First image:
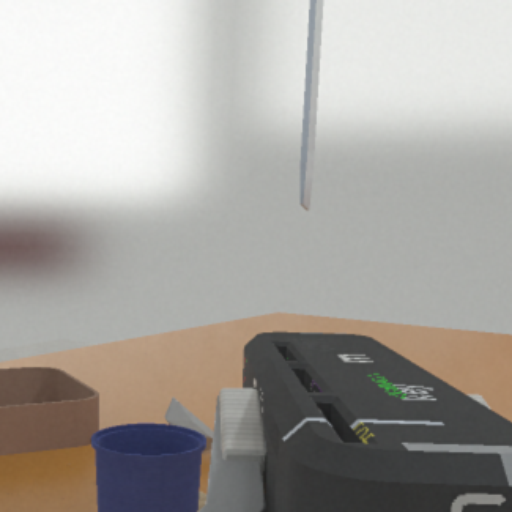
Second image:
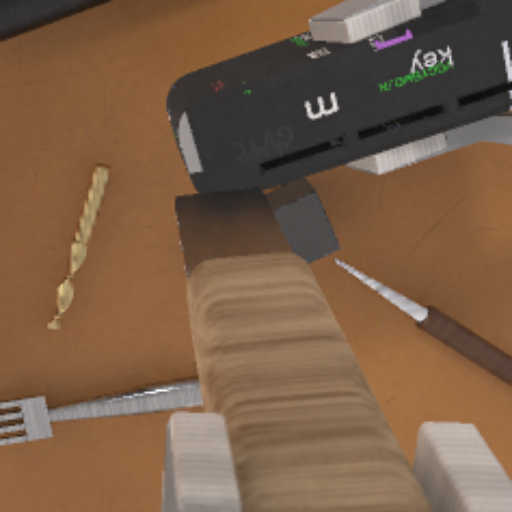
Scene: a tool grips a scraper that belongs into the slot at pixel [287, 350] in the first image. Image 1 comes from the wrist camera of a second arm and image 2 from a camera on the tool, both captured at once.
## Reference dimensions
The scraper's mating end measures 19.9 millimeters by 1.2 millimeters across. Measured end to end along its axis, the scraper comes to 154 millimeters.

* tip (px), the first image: (304, 207)
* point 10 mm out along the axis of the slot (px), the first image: (290, 293)
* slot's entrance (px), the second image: (303, 154)
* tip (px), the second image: (216, 192)
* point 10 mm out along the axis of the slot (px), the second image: (311, 164)
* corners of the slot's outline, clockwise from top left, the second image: (261, 164), (344, 137), (346, 145), (263, 172)
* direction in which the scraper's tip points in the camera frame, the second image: [0.09, -0.42, 0.90]
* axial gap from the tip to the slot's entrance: 25.4 mm
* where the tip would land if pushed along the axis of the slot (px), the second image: (204, 167)
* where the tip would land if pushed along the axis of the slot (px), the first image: (298, 333)
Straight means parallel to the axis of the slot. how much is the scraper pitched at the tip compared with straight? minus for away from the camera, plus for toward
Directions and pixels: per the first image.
+2.3°
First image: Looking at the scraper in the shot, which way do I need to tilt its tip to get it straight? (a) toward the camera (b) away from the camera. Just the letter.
b
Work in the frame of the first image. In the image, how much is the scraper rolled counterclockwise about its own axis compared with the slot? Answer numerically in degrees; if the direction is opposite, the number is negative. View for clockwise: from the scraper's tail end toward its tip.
-12.0
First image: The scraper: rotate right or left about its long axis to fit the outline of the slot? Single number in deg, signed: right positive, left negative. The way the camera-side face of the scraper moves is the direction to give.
+12.0
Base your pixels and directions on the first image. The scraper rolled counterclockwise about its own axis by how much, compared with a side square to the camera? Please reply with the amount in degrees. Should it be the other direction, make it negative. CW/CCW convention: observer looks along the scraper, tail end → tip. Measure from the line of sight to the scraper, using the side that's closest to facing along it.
-4.2
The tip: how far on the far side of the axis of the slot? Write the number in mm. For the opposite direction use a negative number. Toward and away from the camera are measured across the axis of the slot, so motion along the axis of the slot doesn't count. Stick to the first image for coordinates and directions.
+24.6
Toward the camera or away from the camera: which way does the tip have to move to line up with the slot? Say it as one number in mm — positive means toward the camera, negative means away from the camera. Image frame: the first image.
+24.6
